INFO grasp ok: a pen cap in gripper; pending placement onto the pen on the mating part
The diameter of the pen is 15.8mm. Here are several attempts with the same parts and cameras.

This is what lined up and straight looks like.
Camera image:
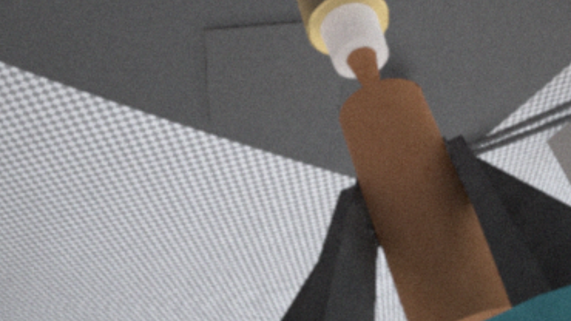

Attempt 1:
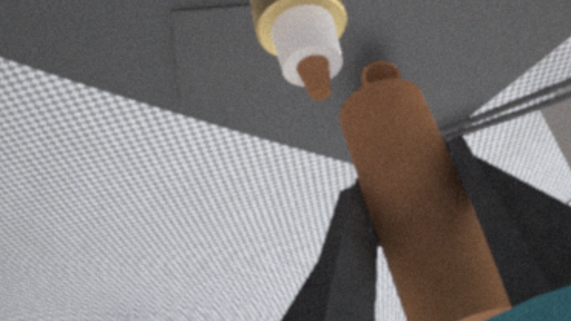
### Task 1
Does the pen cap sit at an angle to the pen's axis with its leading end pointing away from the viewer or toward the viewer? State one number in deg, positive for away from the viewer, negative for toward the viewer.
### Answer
4
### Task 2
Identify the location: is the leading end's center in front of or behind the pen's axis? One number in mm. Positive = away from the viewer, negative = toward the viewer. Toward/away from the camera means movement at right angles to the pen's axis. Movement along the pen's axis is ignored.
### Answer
10
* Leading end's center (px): (381,108)
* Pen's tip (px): (320,93)

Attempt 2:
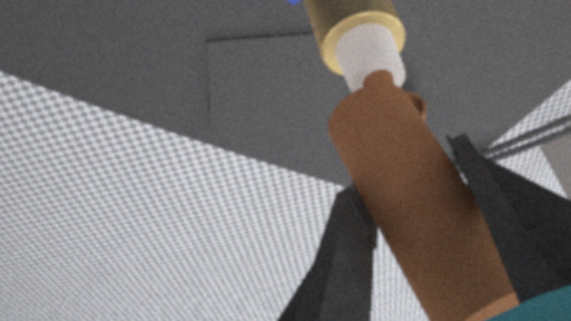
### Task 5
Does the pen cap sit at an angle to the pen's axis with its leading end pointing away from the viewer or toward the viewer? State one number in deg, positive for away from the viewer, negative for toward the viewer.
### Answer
1
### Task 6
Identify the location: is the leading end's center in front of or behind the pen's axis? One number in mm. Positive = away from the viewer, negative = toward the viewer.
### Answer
-1
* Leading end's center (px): (368,115)
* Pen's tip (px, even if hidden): (387,105)

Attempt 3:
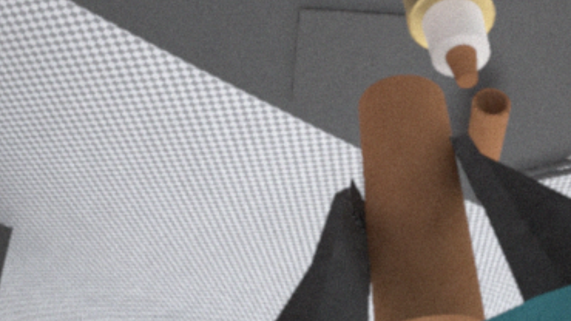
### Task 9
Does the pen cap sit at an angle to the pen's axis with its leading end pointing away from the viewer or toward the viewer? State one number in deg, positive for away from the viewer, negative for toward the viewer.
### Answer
1
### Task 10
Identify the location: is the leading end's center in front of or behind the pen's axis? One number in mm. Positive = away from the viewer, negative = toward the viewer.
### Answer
3
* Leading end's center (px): (401,104)
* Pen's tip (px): (467,81)

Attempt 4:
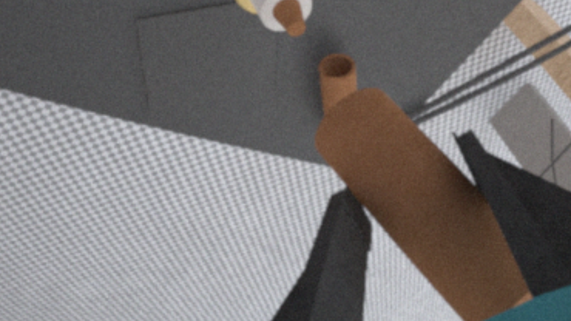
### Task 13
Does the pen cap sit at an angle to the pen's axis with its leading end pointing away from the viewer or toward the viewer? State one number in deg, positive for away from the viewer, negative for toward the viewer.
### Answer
-4
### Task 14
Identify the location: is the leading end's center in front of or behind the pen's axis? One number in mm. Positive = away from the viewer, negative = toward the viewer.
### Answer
6
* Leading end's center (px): (351,122)
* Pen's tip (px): (296,29)

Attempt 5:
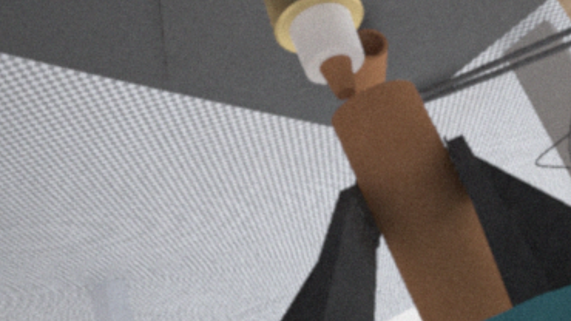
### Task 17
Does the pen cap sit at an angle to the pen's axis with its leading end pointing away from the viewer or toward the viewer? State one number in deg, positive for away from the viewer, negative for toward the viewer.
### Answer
-8
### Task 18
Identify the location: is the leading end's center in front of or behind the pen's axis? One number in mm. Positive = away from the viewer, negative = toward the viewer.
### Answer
2
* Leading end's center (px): (372,104)
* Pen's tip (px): (346,93)

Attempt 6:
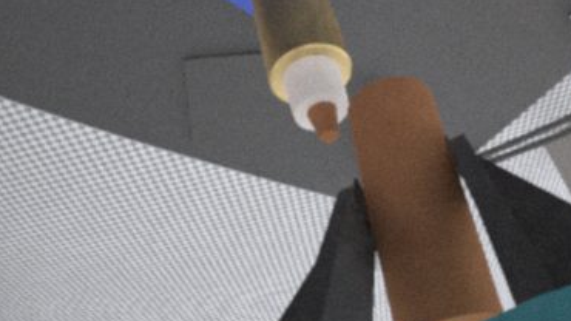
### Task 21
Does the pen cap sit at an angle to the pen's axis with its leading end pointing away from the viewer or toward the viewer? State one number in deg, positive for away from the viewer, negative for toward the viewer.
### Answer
1
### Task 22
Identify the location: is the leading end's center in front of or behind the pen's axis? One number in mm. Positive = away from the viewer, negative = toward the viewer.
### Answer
-6
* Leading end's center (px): (390,106)
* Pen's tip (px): (329,136)

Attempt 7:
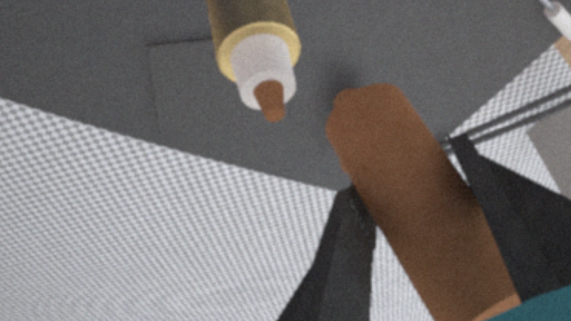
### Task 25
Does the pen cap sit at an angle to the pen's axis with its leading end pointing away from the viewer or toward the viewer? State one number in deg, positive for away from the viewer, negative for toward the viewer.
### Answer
2
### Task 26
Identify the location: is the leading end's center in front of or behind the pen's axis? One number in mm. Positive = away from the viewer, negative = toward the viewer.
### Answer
0
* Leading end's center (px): (365,116)
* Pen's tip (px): (275,115)
